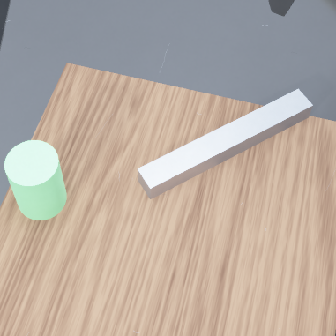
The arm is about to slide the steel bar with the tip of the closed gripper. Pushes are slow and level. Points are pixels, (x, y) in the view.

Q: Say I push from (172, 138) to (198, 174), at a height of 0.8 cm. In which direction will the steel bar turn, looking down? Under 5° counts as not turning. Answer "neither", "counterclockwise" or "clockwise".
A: counterclockwise

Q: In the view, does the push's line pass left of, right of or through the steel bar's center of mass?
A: Left of it

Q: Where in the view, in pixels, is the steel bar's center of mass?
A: (227, 141)

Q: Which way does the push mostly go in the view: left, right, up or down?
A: down
